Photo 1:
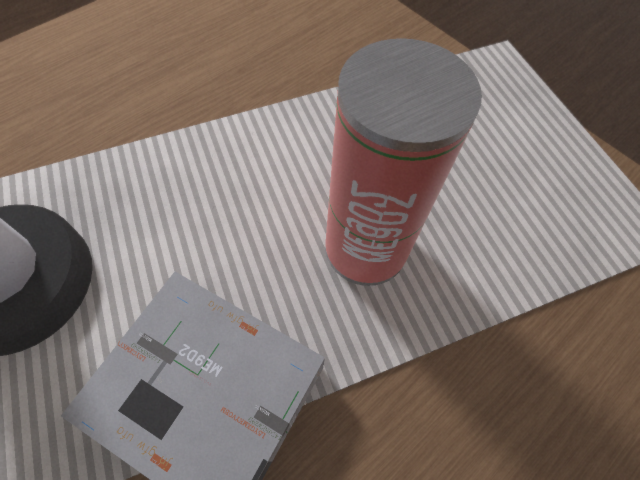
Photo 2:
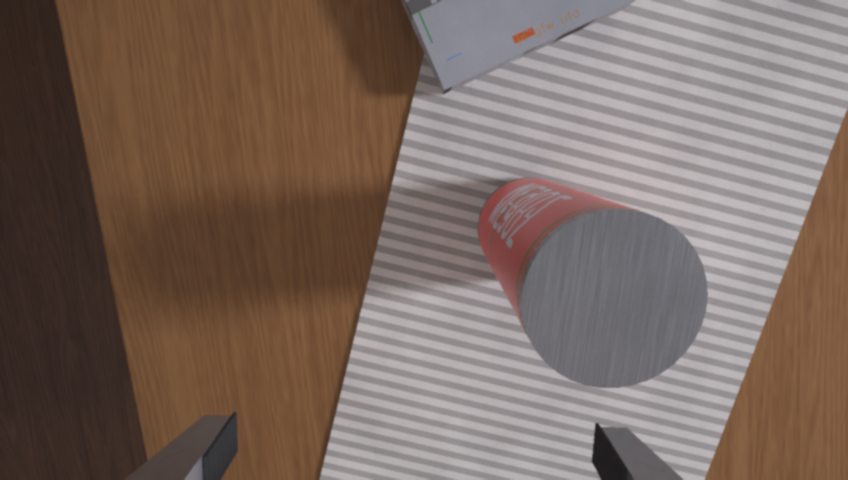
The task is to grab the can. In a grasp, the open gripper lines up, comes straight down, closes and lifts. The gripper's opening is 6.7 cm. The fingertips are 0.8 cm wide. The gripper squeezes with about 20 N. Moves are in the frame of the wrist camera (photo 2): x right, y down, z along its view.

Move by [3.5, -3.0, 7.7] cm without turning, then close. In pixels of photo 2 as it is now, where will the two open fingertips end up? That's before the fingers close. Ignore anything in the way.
[422, 259] and [626, 265]

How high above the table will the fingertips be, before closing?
10.9 cm

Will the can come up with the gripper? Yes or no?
No
